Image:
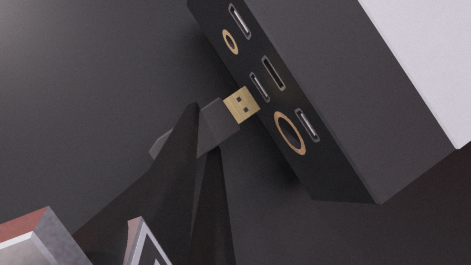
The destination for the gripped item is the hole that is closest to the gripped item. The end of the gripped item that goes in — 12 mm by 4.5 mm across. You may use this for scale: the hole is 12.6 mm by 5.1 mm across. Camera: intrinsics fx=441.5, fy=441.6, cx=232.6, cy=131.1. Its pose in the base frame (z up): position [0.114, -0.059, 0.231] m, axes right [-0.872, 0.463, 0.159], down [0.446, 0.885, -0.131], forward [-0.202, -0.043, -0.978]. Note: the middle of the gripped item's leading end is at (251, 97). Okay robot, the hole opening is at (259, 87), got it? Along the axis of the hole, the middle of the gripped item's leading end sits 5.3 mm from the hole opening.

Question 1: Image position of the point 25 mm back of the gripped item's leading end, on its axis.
(204, 130)
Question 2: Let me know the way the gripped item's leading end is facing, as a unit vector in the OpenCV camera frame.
[0.80, -0.56, 0.21]
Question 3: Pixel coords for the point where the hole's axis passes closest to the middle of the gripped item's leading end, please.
(249, 93)
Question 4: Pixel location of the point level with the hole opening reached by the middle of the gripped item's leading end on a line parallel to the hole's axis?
(261, 91)
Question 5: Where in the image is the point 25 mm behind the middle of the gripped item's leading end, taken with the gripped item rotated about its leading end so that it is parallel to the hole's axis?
(202, 128)
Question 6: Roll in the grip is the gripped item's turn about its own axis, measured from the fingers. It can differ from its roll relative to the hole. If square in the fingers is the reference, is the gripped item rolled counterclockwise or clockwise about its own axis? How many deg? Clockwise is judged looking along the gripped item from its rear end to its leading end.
counterclockwise, 21 degrees
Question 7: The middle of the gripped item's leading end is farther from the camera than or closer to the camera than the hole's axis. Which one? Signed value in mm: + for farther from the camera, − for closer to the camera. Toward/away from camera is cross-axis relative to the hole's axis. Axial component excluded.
0
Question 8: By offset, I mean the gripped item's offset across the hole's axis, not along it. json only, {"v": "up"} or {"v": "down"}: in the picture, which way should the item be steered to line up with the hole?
{"v": "up"}
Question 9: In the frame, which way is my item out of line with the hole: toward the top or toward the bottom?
bottom
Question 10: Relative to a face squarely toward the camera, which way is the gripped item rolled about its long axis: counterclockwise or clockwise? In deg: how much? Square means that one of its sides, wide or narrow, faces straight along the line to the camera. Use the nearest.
clockwise, 2 degrees
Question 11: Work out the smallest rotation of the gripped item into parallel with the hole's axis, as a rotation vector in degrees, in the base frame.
[0, 0, -2]
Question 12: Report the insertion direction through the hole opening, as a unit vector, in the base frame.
[-1.00, -0.09, 0.00]
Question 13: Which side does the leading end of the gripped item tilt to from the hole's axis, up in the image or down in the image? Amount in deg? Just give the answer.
up, 2 degrees
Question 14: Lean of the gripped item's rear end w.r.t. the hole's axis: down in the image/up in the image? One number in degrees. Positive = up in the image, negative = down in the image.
-2
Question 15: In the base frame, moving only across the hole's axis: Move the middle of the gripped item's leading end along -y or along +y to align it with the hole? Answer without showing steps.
-y
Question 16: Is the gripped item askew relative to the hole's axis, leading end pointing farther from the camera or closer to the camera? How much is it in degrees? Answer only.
0 degrees
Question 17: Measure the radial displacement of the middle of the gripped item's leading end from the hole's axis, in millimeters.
2 mm
